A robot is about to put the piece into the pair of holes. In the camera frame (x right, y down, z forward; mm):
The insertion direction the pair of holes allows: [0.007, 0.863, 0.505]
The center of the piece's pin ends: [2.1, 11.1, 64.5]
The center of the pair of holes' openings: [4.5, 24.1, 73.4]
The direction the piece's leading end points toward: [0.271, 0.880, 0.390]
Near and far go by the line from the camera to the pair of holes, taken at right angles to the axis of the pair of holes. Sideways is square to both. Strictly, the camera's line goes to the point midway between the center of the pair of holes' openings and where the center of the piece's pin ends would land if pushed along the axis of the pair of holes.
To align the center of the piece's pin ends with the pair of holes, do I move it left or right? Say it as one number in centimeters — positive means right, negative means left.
0.22

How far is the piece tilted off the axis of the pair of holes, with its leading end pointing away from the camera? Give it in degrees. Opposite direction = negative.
-5

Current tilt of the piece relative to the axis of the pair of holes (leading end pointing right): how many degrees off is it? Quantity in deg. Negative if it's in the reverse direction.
16

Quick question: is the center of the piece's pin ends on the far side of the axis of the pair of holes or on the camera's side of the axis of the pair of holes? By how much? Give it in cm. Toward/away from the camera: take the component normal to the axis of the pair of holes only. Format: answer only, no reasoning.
0.12 cm to the camera's side
